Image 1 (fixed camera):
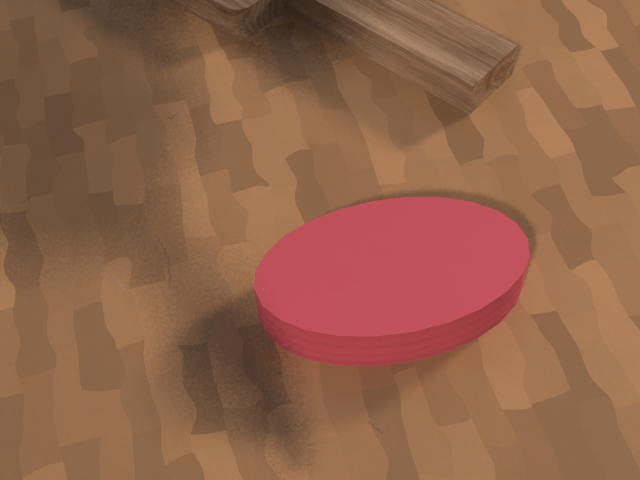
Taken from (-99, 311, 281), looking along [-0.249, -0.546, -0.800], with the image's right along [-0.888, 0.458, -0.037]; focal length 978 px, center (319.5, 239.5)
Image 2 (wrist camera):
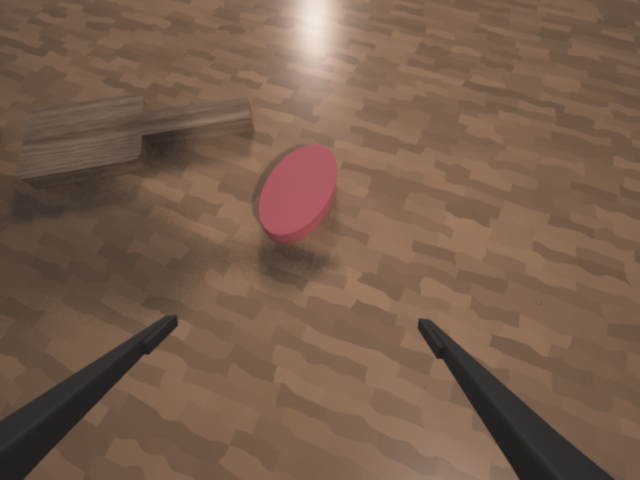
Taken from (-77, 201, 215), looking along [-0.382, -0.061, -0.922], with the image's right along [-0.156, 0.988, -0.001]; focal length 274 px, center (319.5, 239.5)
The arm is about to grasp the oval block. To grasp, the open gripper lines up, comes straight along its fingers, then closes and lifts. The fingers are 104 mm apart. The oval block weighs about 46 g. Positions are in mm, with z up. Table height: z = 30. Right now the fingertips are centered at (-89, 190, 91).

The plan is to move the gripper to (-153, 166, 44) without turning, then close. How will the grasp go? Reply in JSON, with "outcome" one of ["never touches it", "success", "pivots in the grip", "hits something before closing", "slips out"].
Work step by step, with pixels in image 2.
Open fingertips: (210, 228) and (361, 229)
Their height above the table: 14 mm
Way in: clear.
The fingers overlap it by 5 mm from their tips.
They meet a corner or a slope.
That's too steep for friction to hold.
Answer: {"outcome": "slips out"}

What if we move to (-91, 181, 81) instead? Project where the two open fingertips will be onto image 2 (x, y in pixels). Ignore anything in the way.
(171, 316) and (391, 319)

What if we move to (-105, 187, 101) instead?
(173, 278) and (418, 281)
